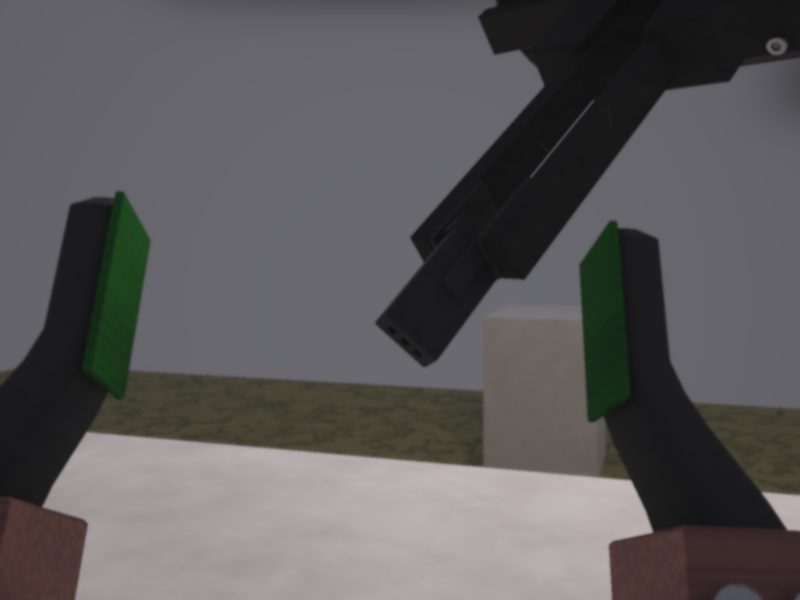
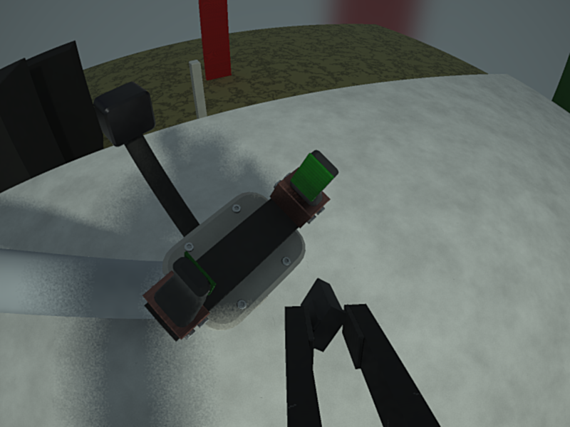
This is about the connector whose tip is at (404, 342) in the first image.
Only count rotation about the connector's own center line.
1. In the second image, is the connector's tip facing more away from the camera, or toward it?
Away
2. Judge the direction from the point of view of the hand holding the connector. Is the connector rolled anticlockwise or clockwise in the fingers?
Clockwise
